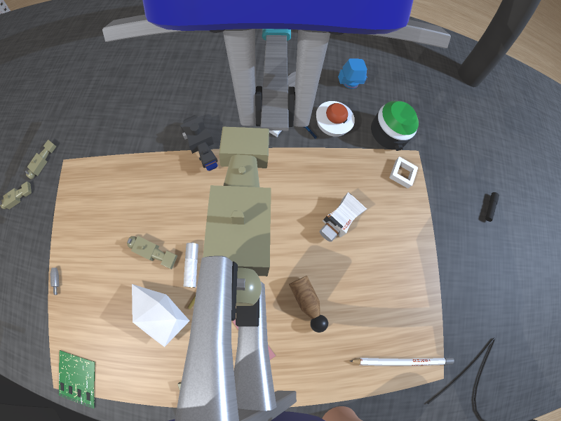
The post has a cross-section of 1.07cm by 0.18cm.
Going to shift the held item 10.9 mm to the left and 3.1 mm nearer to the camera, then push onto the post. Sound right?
No. That move goes the wrong way. Roll the held item 4° anticlockwise, as seen from its back end. Shift the held item 10.9 mm to the right and 3.1 mm nearer to the camera. Then guide it straight on.
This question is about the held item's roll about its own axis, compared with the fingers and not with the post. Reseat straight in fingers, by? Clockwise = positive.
-20°
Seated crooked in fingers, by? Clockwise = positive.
+20°
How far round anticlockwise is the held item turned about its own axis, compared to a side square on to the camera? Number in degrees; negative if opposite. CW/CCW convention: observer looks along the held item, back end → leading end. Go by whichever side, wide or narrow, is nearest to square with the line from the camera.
3
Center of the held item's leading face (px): (245, 134)
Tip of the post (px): (274, 128)
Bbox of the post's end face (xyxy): [260, 127, 288, 130]
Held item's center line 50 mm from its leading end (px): (237, 262)
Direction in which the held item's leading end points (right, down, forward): [0.00, -0.91, 0.42]
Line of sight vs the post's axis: 49°
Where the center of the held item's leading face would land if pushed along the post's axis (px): (245, 132)
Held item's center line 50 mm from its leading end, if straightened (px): (237, 261)
